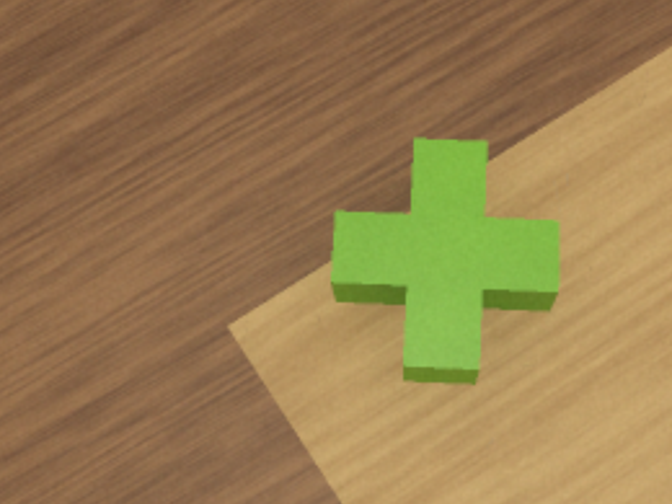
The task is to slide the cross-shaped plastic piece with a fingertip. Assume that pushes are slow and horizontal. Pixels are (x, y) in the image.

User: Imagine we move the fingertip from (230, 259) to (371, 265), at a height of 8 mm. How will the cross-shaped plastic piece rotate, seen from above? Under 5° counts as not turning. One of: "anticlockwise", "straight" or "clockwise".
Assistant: straight
